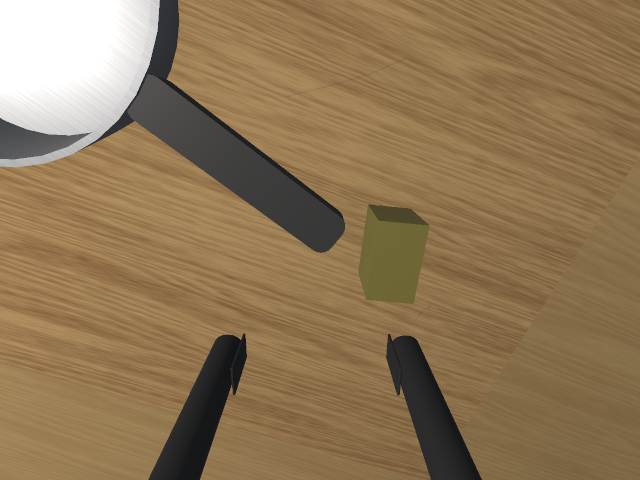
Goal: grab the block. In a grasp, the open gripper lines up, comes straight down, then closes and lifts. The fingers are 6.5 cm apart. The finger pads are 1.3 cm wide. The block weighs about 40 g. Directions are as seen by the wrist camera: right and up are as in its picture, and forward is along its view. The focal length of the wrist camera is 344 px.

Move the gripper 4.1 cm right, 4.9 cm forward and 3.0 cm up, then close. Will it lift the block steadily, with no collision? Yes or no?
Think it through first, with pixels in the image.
Open fingertips: (331, 270) and (438, 271)
Their height above the table: 1.3 cm
Way in: clear.
The fingers overlap it by 2.5 cm from their tips.
Width at the pads: 2.6 cm
Once gripped, the pads press on it head-on.
Weight: about 40 g
Center of mass: (389, 251), 1.5 cm horizontally from the middle of where it's gripped
The pads can hold that.
Answer: Yes

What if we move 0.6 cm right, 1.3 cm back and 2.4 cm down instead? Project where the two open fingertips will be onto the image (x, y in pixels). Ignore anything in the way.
(252, 411) and (405, 411)

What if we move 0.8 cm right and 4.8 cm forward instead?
(276, 320) and (384, 321)

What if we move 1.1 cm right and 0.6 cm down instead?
(271, 358) and (411, 358)

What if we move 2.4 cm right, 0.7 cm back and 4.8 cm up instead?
(296, 240) and (443, 241)
